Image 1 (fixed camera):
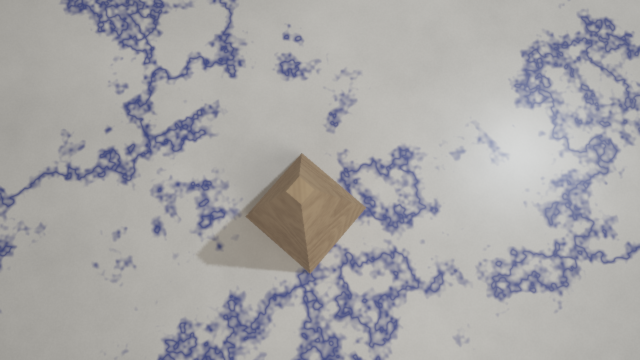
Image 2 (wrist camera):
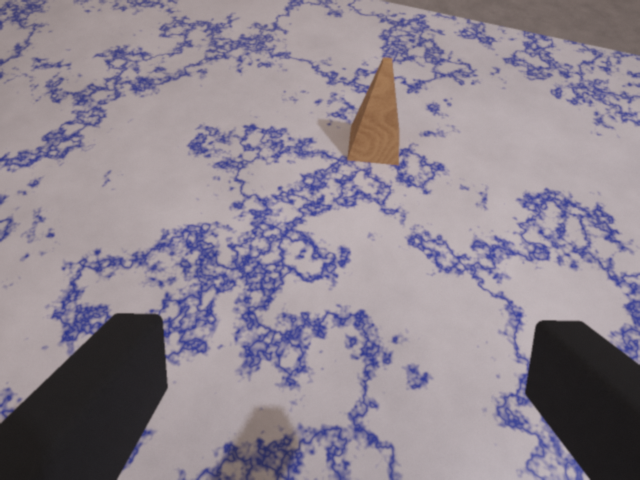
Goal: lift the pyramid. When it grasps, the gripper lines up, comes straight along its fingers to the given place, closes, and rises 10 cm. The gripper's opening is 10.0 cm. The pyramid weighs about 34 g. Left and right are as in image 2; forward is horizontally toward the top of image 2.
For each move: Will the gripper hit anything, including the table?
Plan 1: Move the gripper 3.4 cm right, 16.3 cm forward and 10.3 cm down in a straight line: No
